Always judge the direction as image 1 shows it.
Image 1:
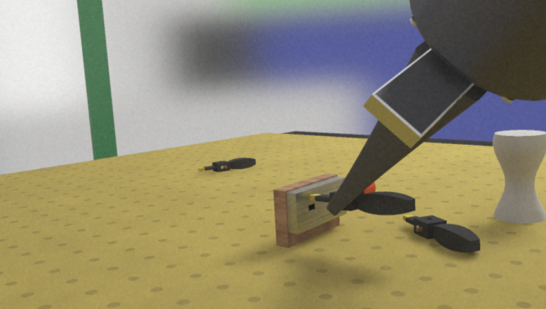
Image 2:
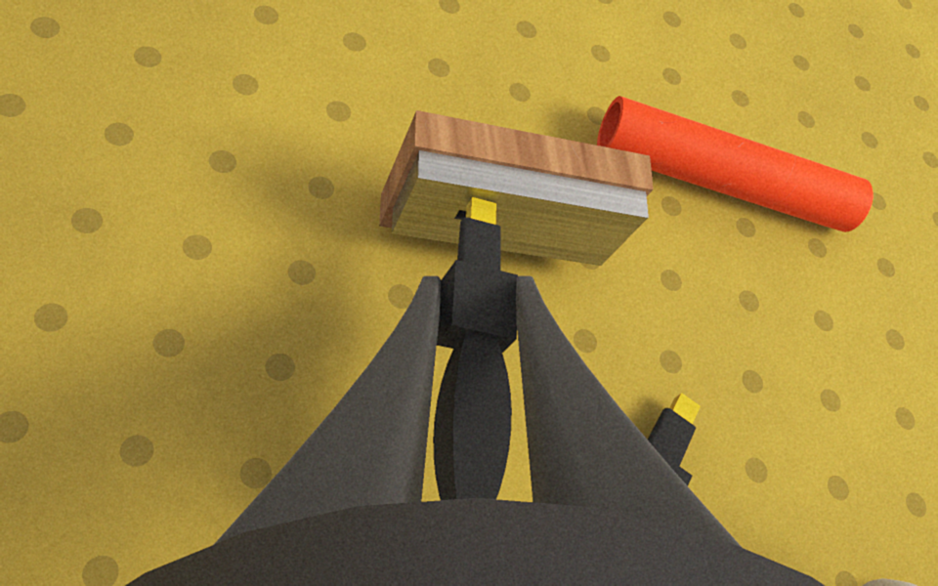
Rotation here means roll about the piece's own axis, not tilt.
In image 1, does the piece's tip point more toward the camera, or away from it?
Away
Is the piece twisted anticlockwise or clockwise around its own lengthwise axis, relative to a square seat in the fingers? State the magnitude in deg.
22° clockwise
